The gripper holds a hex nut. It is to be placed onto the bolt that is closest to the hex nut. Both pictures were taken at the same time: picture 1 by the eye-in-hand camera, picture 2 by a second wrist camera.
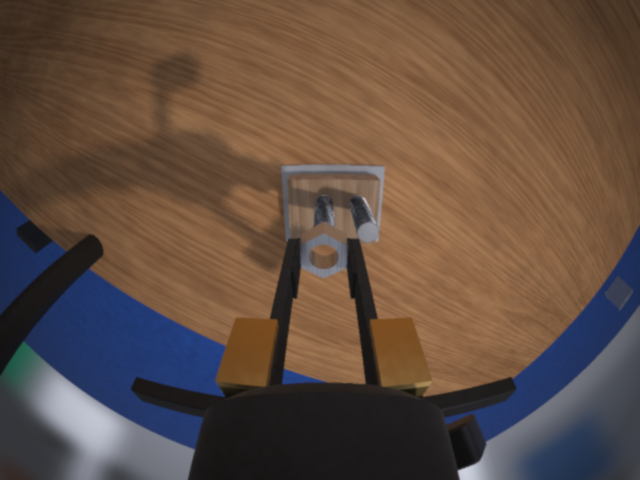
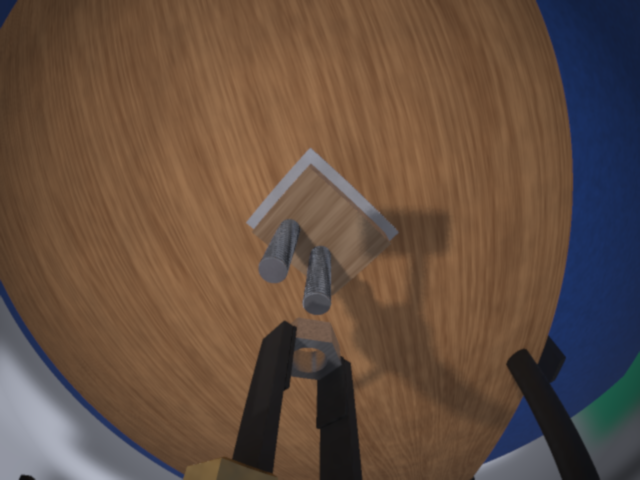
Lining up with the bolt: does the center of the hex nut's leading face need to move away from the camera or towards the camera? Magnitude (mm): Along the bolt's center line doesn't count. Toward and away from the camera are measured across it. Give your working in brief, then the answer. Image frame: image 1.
Image 1: leading end at (324, 244), bolt at (324, 232)
Image 2: leading end at (308, 339), bolt at (316, 304)
Let g be the gap along the axis, d the offset away from image 1's camera, and s the offset to the right in image 1
s ≈ -0.1 mm
In image 1 it looks 6.8 mm out along the axis: 0.43 g + 0.9 d = 6.8
In image 2 it looks 17.1 mm out along the axis: 0.61 g - 0.63 d - 0.49 s = 17.1
Solving: g = 23.9 mm, d = -3.9 mm
Answer: Away, 3.9 mm
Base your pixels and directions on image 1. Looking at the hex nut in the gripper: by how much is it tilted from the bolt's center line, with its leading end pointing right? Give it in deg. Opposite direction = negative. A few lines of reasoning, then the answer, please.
Leading end at (324, 244)
10 mm back along its center line: (323, 253)
If it were straight, that would be at (324, 252)
The difference has a component of 0.3 px left
At about 1.8 px/mm, that's 0.3 / 1.8 = 0.2 mm
Its rear end leans asin(0.2 / 10) = 1° that way, so its leading end points right
Answer: 1
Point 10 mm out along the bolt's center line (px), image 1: (324, 239)
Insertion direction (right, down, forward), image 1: [0.00, -0.47, 0.88]
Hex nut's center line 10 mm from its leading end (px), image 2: (308, 354)
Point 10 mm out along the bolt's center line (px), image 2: (315, 316)
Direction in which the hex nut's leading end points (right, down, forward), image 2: [-0.03, -0.36, 0.93]
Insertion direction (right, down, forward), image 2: [0.02, -0.40, 0.92]
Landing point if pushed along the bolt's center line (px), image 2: (311, 309)
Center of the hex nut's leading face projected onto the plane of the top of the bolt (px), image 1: (324, 227)
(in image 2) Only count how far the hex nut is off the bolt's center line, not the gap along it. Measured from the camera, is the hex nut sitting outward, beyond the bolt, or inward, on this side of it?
Outward
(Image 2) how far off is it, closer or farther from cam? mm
farther, 3.2 mm
